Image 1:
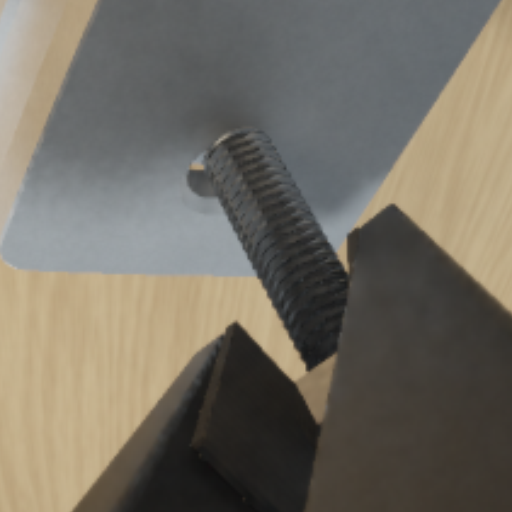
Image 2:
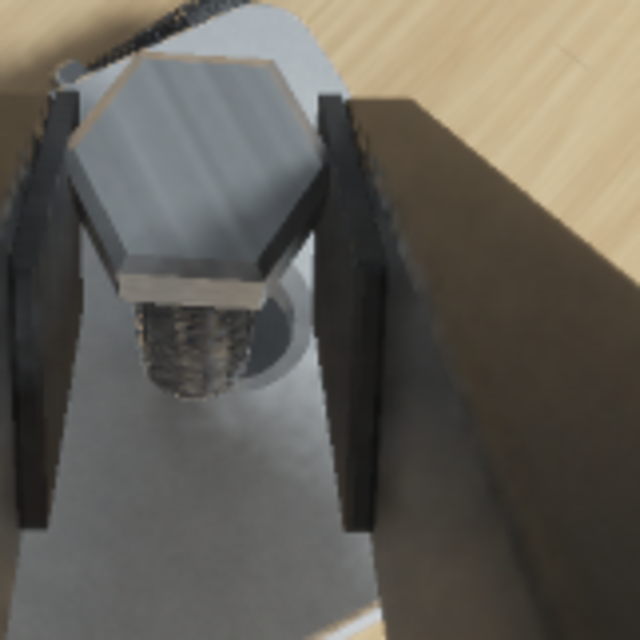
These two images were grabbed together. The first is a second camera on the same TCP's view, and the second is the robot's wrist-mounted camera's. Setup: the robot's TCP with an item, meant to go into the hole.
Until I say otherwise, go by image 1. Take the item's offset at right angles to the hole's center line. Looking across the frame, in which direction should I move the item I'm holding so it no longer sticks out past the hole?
To the left.
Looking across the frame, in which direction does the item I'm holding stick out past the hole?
To the right.
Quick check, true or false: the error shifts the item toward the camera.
True
